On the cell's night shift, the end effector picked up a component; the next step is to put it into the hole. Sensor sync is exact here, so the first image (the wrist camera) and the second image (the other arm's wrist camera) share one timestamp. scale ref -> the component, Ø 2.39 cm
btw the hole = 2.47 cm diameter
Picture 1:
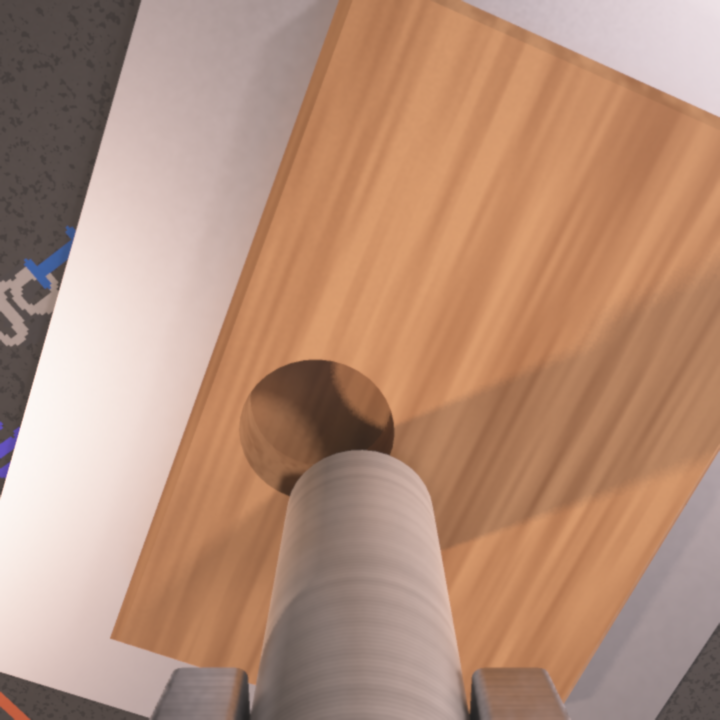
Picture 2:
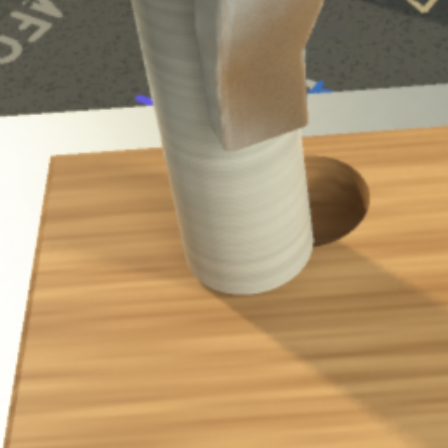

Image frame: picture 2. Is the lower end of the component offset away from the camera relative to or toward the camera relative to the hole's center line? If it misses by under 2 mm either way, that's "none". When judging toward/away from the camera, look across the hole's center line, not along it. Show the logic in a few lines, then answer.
Picture 2: tip at x=249, y=245, hole at x=306, y=200
Picture 1: tip at x=360, y=516, hole at x=316, y=432
Let g be the gap along the axis, d the offset away from picture 2's camera, and s the offset to the right in picture 2
s ≈ -11.8 mm
In picture 2 it looks -7.0 mm out along the axis: 0.7 g + 0.72 d + 0.02 s = -7.0
In picture 1 it looks 8.7 mm across the axis (right is positive): -0.99 d + 0.15 s = 8.7
Solving: g = 1.2 mm, d = -10.6 mm
Answer: Toward
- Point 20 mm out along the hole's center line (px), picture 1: x=308, y=494
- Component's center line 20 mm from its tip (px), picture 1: x=360, y=591
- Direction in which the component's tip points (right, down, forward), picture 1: [0.00, -0.33, 0.95]
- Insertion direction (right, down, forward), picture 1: [0.00, -0.33, 0.95]
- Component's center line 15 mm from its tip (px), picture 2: x=239, y=188
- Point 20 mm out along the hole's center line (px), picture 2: x=297, y=124
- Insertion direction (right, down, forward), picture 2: [0.07, 0.73, 0.68]
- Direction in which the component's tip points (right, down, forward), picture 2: [0.07, 0.73, 0.68]
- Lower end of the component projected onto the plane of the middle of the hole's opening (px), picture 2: x=249, y=249
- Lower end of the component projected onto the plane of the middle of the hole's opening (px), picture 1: x=360, y=512

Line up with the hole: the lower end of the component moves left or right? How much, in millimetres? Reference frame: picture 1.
7.7 mm left

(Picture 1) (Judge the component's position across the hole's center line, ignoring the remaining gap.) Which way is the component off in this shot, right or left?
It's off to the right.
